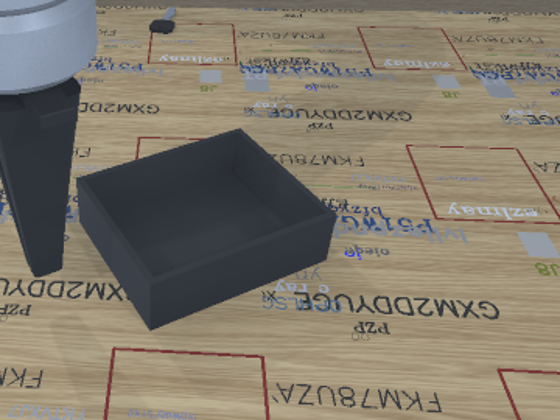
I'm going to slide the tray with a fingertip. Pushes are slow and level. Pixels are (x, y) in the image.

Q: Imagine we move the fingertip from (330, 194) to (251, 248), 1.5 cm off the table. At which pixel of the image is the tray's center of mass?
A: (199, 225)

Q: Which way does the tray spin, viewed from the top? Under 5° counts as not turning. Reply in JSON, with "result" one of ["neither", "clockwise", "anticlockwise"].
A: {"result": "clockwise"}
